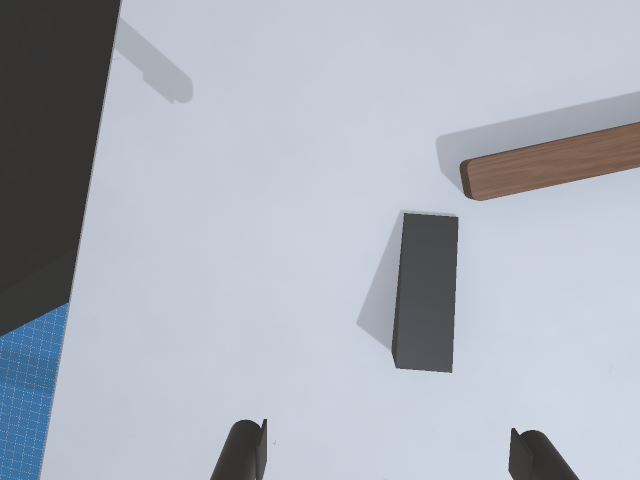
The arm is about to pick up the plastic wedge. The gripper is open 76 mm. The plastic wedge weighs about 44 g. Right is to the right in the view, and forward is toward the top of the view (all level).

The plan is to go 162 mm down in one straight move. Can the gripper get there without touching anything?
No.
